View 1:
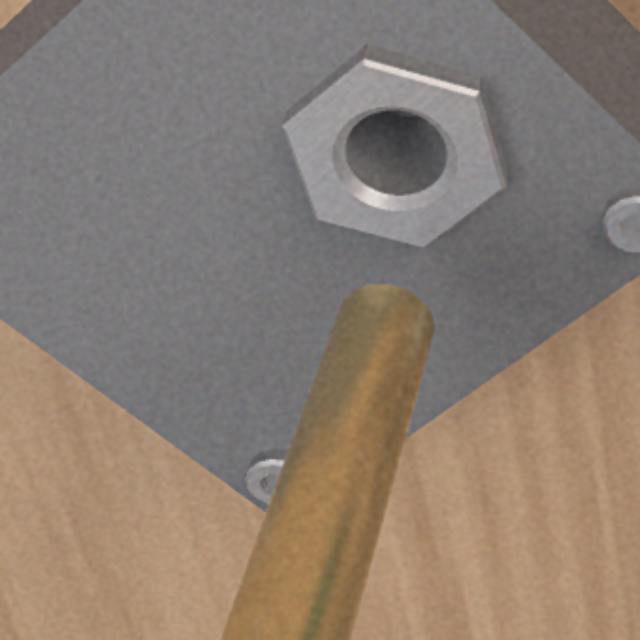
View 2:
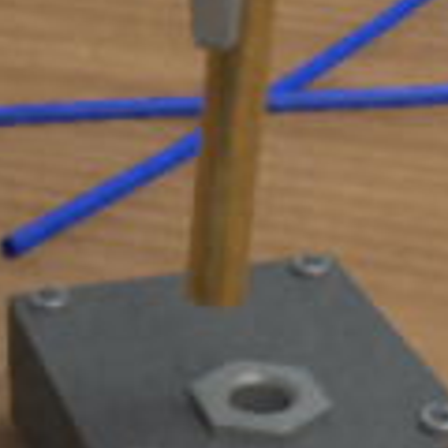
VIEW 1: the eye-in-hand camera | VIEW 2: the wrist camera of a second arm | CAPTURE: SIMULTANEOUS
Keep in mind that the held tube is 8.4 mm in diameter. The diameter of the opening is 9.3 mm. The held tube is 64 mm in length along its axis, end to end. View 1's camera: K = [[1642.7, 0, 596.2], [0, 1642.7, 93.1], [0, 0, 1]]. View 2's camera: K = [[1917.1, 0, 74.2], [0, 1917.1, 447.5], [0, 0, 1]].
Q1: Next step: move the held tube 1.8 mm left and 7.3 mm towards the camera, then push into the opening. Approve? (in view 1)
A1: Not yet. Swing the held tube's tail end 5 degrees right, pivoting on its leading end. Then make that move, and slide it straight in.
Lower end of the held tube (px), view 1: [385, 323]
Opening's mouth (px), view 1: [395, 159]
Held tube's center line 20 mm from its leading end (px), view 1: [334, 488]
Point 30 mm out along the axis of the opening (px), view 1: [351, 381]
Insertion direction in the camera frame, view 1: [0.00, -0.52, 0.85]
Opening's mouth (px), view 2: [260, 393]
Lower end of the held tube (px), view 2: [214, 296]
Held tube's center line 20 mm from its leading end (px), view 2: [228, 160]
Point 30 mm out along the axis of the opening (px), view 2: [271, 201]
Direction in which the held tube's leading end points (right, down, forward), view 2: [-0.06, 0.87, 0.48]
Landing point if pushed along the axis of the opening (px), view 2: [210, 382]
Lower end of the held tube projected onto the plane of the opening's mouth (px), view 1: [402, 227]
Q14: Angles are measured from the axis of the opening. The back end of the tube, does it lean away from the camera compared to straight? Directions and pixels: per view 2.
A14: Yes
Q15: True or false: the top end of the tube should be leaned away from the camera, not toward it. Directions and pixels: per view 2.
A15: False
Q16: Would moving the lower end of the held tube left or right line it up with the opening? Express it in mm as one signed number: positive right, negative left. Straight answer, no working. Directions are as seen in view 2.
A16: +7.1
